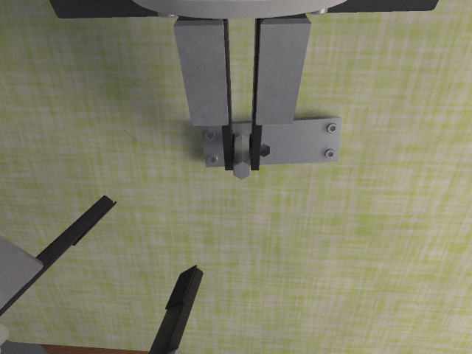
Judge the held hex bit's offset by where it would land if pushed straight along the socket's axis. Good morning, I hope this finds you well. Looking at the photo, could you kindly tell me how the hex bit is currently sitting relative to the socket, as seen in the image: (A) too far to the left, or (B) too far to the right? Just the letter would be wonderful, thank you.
A
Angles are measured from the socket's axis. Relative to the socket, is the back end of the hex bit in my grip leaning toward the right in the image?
Yes
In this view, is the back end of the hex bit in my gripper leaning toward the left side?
No
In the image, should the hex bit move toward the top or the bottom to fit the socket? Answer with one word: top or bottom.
bottom
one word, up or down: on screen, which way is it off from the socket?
up
